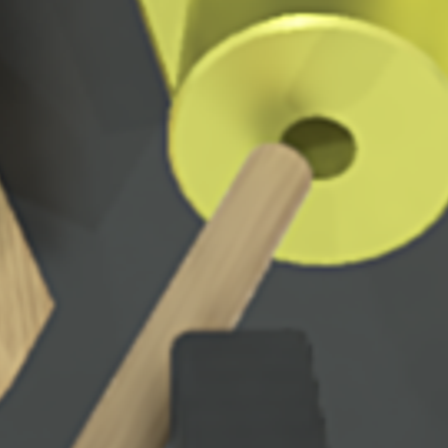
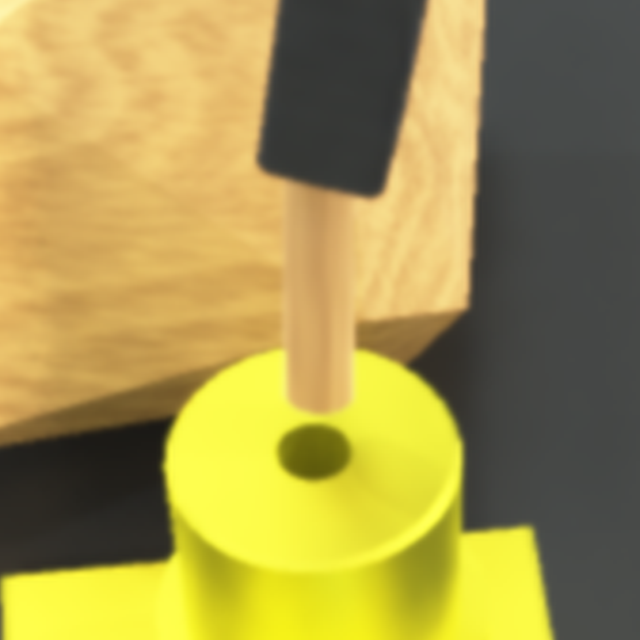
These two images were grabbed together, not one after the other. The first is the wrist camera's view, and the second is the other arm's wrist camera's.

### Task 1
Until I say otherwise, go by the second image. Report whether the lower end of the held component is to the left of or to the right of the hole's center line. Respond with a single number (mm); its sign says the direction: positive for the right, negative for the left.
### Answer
0.6

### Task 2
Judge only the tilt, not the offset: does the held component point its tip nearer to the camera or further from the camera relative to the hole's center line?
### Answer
Nearer

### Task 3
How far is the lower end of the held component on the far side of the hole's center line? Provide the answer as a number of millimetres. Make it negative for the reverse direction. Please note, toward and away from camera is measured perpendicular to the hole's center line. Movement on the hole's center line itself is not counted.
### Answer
2.2

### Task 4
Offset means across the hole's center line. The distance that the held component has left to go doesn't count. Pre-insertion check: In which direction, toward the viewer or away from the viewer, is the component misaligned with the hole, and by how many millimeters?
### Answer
Away from the viewer, 2.2 mm

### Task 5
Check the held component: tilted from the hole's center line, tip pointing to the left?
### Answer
Yes

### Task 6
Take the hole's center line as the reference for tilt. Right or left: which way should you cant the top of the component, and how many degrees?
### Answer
Left, 3 degrees
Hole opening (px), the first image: [318, 148]
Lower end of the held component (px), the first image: [278, 173]
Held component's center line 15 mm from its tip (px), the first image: [192, 322]
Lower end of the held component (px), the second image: [319, 396]
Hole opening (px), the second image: [313, 451]
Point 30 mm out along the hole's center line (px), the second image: [292, 102]
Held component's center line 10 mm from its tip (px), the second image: [319, 258]
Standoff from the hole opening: 2.8 mm
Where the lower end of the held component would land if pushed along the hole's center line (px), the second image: [320, 424]
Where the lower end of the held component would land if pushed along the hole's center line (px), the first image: [281, 146]

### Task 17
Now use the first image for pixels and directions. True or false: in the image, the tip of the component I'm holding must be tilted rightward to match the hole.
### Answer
False

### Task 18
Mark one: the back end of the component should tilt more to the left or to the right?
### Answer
right
